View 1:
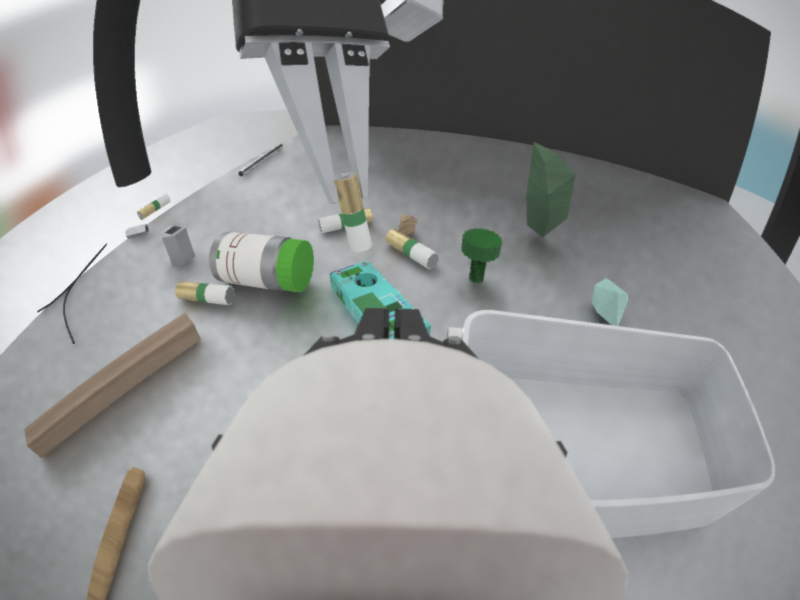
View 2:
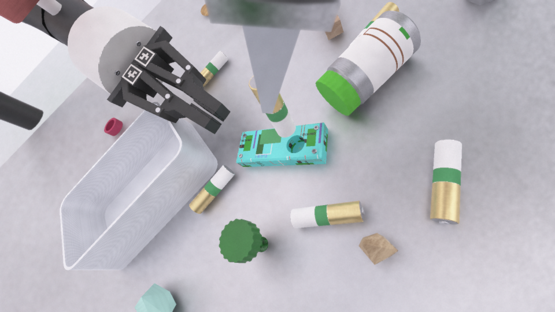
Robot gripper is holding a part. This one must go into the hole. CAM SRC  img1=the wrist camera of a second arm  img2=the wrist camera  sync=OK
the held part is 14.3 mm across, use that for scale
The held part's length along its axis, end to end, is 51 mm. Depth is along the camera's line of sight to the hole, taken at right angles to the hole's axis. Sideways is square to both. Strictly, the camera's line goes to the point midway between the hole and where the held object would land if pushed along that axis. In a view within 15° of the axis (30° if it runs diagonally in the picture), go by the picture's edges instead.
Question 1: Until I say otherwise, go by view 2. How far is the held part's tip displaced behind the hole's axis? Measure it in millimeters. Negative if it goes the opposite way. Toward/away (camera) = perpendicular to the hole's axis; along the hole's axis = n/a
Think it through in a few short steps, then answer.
View 2: tip at (286, 129), hole at (295, 144)
View 1: tip at (361, 246), hole at (365, 279)
Let g be the gap along the axis, d the offset away from view 2's camera, and s the offset to the right in view 2
s ≈ 2.6 mm
In view 2 it looks 12.2 mm out along the axis: 0.57 g + 0.82 d - 0.01 s = 12.2
In view 1 it looks 21.8 mm out along the axis: 0.8 g - 0.56 d + 0.22 s = 21.8
Solving: g = 24.9 mm, d = -2.4 mm
=> -2.4
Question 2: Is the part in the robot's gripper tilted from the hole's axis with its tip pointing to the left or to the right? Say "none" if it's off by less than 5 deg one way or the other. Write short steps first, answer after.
Tip at (286, 129)
20 mm back along its center line: (277, 112)
If it were straight, that would be at (274, 116)
The difference has a component of 4.6 px to the right
At about 1.49 px/mm, that's 4.6 / 1.49 = 3.1 mm
Its tail end leans asin(3.1 / 20) = 9° that way, so its tip points to the left
=> Left
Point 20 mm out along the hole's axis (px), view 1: (364, 255)
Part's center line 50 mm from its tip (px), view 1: (344, 175)
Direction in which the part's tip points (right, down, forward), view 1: [0.15, 0.77, 0.62]
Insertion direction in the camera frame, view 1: [-0.01, 0.77, 0.64]
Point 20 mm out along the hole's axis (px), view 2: (285, 133)
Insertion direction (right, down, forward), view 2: [0.45, 0.37, 0.81]
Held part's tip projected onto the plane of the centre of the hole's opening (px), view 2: (299, 143)
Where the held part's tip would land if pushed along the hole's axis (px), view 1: (363, 277)
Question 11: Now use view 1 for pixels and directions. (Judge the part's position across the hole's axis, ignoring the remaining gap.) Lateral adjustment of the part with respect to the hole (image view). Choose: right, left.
Right
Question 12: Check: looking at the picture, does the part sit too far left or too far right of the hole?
Too far left
